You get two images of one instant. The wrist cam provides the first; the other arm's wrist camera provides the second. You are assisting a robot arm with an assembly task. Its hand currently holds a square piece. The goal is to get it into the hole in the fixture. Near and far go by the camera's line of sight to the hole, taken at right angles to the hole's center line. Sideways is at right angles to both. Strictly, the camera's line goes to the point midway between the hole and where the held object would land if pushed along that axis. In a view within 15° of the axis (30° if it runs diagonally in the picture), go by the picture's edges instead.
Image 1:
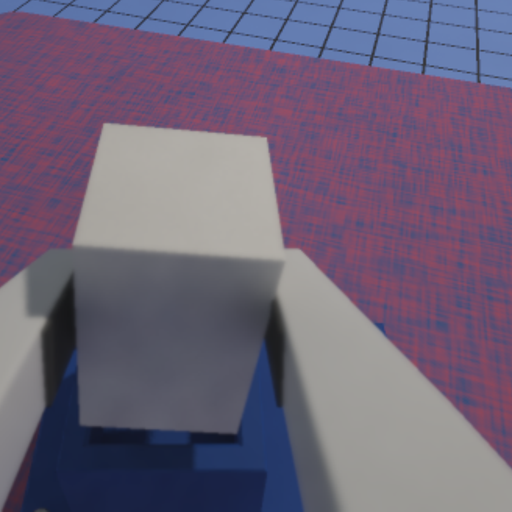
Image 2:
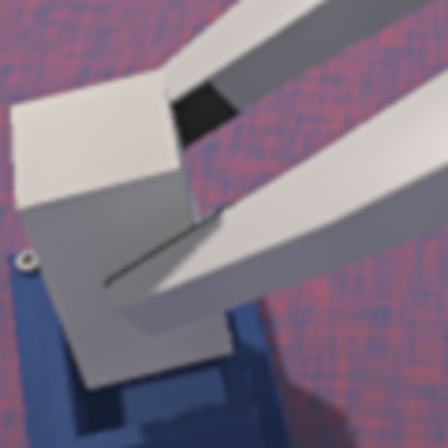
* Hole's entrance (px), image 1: (167, 371)
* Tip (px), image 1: (163, 358)
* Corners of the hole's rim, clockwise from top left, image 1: (108, 312), (232, 312), (238, 442), (88, 442)
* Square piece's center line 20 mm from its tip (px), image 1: (170, 295)
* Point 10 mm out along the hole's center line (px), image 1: (165, 346)
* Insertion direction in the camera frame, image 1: [0.00, 0.79, 0.62]
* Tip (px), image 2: (151, 317)
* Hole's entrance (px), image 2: (141, 358)
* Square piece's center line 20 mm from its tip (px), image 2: (126, 245)
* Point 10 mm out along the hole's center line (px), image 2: (132, 329)
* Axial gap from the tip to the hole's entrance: 12 mm
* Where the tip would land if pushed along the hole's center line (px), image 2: (161, 353)
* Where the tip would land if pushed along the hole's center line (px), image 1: (166, 389)
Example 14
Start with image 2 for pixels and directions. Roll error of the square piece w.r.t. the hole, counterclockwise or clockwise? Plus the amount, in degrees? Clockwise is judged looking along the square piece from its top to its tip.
0 degrees
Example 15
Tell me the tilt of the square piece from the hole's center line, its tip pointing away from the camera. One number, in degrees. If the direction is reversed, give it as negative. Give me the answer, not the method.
-6
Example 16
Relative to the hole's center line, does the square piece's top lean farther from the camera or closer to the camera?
Farther
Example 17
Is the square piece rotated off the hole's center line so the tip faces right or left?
Right
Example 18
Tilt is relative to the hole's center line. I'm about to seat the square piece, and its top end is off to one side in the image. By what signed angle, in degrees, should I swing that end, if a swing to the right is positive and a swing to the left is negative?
2°
